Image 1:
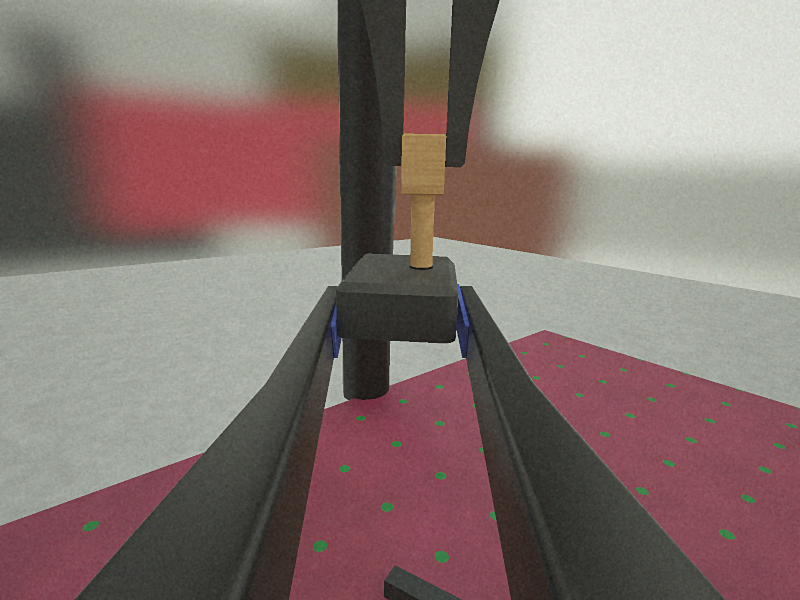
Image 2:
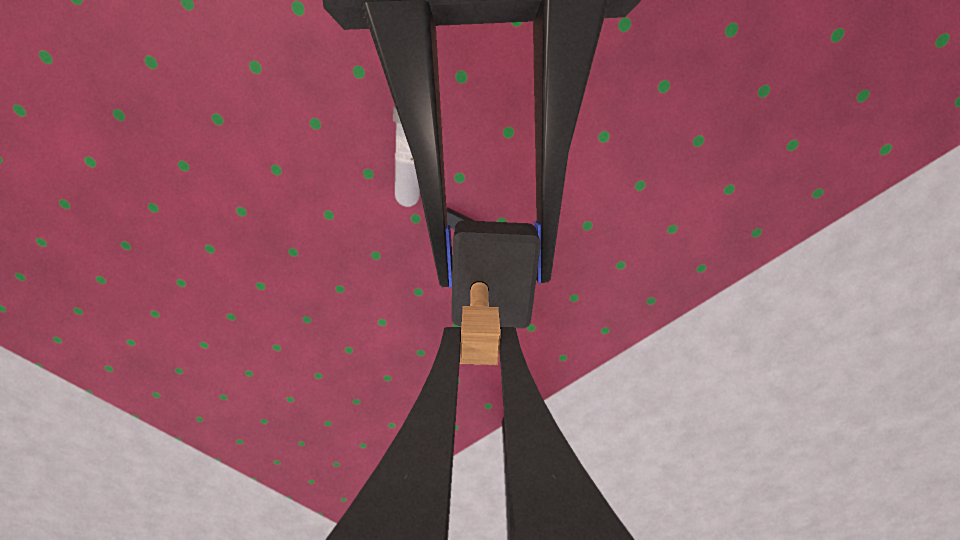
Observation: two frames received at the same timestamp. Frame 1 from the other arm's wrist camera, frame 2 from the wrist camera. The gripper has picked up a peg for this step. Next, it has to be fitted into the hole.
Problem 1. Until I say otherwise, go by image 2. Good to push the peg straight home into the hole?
Yes. It's lined up and straight, so guide it straight in.

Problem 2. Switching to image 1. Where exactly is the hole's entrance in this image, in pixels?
(421, 267)

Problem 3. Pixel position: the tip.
(421, 265)

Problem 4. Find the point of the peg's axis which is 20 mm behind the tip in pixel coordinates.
(422, 201)

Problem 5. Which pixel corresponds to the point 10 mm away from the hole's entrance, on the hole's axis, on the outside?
(422, 235)

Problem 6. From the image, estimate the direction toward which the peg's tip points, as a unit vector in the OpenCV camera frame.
[-0.01, 0.95, 0.31]

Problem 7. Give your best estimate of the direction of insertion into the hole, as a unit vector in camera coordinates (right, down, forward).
[-0.02, 0.95, 0.30]

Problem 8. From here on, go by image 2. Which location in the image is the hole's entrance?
(479, 289)

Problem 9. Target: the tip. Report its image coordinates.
(479, 290)

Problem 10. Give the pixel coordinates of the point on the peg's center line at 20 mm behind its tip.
(479, 317)

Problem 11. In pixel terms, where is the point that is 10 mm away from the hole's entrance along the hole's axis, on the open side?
(479, 302)

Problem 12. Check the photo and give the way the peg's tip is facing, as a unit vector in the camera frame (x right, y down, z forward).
[-0.01, -0.44, 0.90]

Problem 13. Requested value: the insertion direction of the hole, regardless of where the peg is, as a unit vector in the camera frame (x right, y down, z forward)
[0.00, -0.45, 0.89]

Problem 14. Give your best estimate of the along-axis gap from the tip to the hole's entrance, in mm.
0.6

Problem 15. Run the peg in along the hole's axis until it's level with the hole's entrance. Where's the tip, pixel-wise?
(479, 289)

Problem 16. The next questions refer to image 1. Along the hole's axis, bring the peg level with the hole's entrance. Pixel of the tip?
(421, 267)
